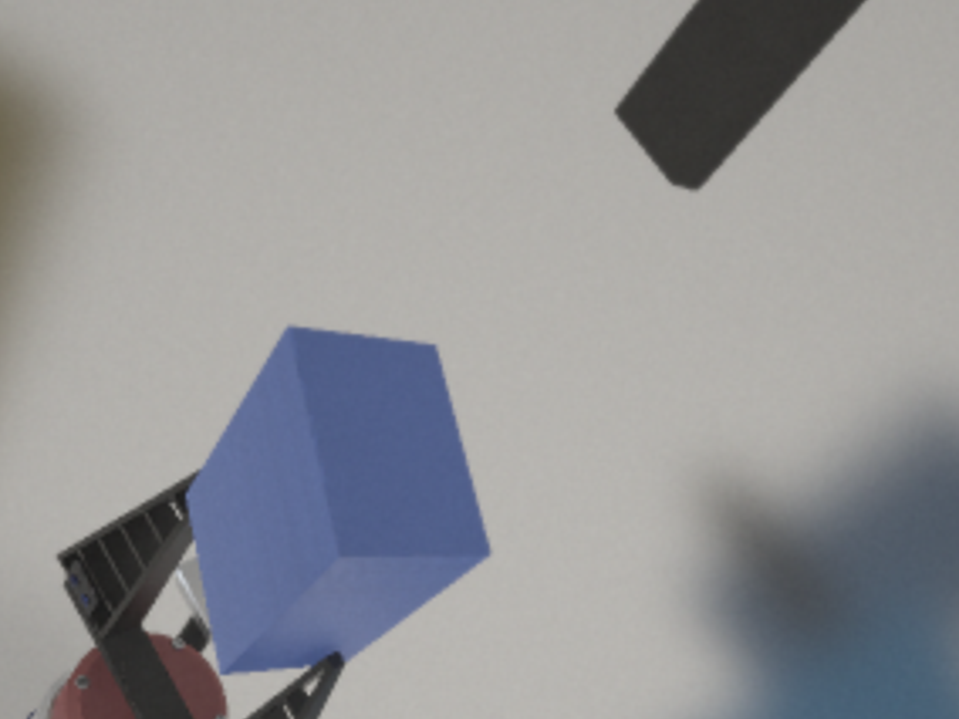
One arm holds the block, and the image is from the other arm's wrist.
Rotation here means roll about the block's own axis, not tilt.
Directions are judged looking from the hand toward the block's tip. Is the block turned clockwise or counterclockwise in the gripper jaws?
Counterclockwise
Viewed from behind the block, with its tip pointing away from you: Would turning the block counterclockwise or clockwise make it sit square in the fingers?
Clockwise
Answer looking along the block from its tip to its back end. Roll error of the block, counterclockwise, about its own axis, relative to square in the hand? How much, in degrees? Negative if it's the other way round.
-19
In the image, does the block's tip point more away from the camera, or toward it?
Toward
